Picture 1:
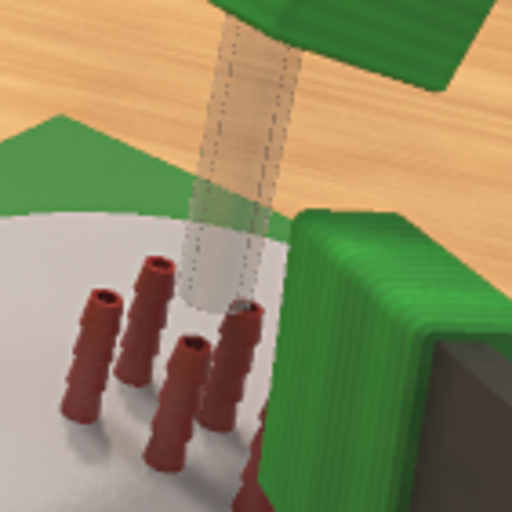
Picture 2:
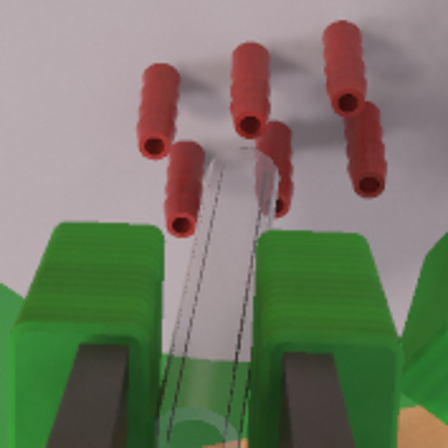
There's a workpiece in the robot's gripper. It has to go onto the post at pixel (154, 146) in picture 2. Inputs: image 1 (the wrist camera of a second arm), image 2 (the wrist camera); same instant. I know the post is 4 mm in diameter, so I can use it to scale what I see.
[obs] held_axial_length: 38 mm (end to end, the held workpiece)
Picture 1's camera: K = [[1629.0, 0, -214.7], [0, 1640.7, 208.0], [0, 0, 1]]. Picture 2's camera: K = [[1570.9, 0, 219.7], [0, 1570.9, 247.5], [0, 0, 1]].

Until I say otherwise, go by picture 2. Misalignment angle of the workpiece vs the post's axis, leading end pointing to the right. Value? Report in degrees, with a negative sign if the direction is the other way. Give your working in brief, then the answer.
Leading end at (243, 175)
30 mm back along its center line: (207, 375)
If it were straight, that would be at (241, 378)
The difference has a component of 33.9 px to the left
At about 12.56 px/mm, that's 33.9 / 12.56 = 2.7 mm
Its rear end leans asin(2.7 / 30) = 5° that way, so its leading end points to the right
Answer: +5
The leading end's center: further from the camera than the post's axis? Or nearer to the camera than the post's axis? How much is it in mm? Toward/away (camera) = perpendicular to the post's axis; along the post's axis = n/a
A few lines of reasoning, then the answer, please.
Picture 2: leading end at (243, 175), post at (154, 146)
Picture 1: leading end at (212, 297), post at (160, 264)
Let g be the gap along the axis, d the offset away from picture 2's camera, and s the offset to the right in picture 2
s ≈ 8.6 mm
In picture 2 it looks 1.9 mm out along the axis: 0.52 g + 0.85 d - 0.05 s = 1.9
In picture 1 it looks -1.8 mm out along the axis: 0.87 g - 0.35 d - 0.33 s = -1.8
Solving: g = 1.8 mm, d = 1.6 mm
Answer: Further, 1.6 mm
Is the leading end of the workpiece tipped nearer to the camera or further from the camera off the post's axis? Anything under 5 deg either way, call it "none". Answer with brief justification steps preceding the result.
If it were straight, the workpiece would be seen about 33° from end-on
It's seen about 33° from end-on
Its rear end leans 33 - 33 = 0°
Answer: none
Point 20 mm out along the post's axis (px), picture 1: (208, 74)
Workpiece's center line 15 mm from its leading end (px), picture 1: (242, 145)
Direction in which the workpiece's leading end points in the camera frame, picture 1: [-0.06, 0.90, 0.42]
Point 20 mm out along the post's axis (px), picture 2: (142, 269)
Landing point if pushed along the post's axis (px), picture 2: (243, 165)
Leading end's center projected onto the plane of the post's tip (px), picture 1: (208, 314)
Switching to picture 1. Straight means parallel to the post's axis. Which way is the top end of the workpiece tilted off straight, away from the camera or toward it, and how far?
Away from the camera, 4 degrees
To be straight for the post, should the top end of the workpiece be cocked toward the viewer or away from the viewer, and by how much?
Toward the viewer, 4°
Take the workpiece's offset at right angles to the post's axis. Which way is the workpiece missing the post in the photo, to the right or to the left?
It's missing it to the right.
